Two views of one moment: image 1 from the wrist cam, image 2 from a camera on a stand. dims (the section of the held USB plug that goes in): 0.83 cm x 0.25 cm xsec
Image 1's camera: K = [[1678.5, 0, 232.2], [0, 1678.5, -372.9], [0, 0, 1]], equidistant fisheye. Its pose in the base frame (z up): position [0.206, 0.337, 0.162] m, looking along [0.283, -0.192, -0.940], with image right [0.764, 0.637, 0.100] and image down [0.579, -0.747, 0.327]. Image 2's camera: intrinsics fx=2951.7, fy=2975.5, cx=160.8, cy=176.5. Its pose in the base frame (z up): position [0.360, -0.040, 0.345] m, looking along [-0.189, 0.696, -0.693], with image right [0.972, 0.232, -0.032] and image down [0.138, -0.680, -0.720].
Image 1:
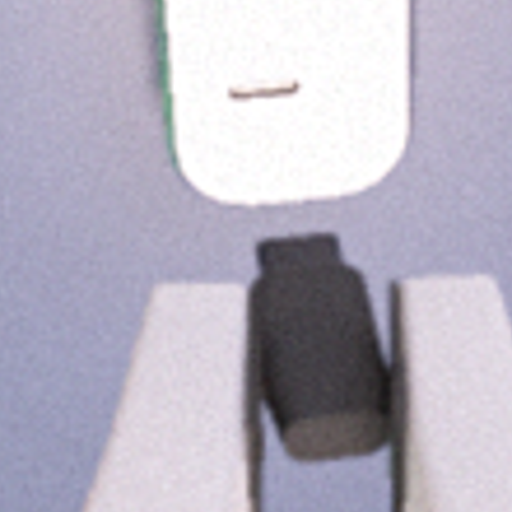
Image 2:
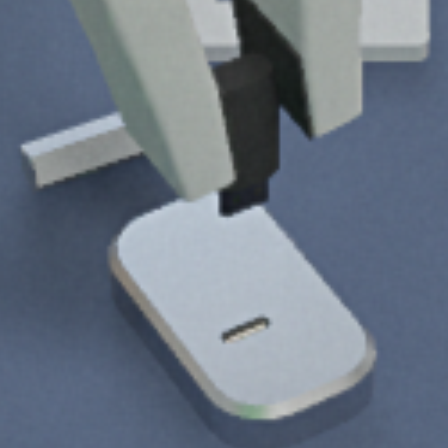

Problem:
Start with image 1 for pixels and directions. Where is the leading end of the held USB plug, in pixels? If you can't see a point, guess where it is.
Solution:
[296, 243]

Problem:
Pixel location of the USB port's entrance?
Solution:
[264, 89]

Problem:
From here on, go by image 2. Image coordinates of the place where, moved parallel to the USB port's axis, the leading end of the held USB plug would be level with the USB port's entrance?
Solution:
[245, 329]

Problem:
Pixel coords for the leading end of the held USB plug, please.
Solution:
[243, 205]

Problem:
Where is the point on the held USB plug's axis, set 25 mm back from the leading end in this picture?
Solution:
[241, 80]

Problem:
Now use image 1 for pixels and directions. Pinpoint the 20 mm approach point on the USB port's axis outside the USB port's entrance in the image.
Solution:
[287, 201]

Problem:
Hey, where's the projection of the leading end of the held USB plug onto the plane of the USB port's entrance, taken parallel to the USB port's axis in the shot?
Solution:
[264, 89]

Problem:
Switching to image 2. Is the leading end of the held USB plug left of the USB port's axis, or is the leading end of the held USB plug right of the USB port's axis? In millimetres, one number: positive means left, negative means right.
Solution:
0.0

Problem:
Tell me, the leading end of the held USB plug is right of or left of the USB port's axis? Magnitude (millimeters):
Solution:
0.0 mm

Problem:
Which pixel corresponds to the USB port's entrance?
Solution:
[245, 329]

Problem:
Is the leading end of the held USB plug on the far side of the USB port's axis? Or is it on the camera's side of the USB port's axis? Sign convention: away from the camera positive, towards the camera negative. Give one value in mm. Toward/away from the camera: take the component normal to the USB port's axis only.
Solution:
0.0

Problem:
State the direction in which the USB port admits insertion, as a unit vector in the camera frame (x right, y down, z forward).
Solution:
[0.03, 0.72, 0.69]

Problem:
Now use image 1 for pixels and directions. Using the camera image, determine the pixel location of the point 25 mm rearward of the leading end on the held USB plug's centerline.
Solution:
[334, 424]
